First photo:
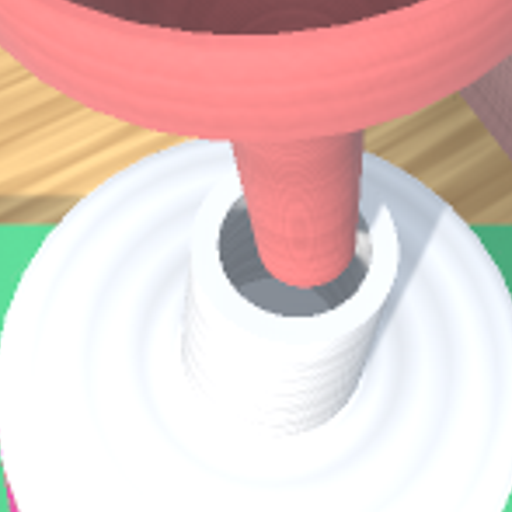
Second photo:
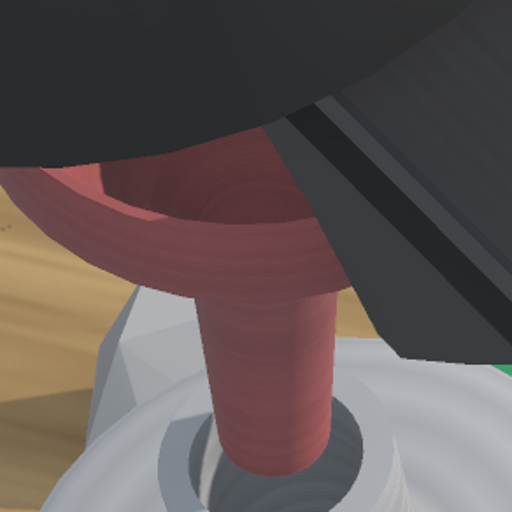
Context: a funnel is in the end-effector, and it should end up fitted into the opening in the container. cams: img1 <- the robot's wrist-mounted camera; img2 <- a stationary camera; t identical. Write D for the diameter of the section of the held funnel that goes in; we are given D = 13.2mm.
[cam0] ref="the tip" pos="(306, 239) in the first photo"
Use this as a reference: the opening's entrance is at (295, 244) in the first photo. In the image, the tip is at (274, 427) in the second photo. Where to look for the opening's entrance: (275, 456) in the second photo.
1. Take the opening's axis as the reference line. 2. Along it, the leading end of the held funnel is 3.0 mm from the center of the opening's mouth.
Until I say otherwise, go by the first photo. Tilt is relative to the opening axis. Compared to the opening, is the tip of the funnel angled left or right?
Right.

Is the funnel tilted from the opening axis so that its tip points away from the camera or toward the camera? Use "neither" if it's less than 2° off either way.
away

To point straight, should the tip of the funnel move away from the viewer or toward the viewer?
toward

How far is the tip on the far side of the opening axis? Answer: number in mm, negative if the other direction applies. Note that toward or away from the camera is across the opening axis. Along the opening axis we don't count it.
-0.8

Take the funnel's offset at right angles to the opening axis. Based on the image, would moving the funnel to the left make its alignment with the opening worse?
No

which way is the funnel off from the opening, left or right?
right
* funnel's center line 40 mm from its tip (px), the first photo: (289, 29)
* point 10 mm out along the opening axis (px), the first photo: (306, 196)
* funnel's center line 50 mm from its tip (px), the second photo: (256, 139)
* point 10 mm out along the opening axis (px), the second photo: (257, 399)
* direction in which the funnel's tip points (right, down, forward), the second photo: [-0.12, 0.47, 0.87]
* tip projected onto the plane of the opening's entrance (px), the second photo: (279, 444)
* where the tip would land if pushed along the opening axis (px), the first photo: (303, 252)
